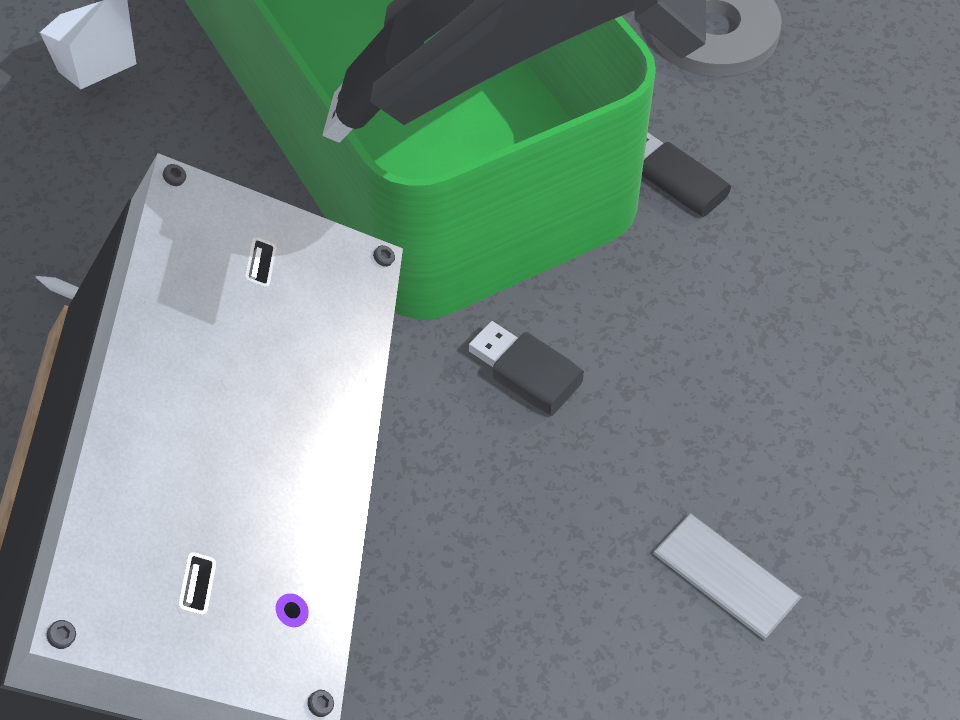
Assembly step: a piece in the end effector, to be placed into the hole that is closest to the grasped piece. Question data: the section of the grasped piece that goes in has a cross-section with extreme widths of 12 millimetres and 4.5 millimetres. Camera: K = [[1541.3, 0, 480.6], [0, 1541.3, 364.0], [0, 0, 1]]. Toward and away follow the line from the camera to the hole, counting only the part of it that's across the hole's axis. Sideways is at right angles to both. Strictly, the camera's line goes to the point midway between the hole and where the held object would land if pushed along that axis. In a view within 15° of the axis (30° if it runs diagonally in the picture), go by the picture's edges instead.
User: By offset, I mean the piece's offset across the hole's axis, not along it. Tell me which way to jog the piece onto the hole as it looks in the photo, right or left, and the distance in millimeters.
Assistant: Right, 5.4 millimeters

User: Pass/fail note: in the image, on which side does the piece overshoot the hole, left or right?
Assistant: Left

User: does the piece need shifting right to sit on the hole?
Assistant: yes

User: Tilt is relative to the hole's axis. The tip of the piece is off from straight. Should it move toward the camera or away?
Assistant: toward
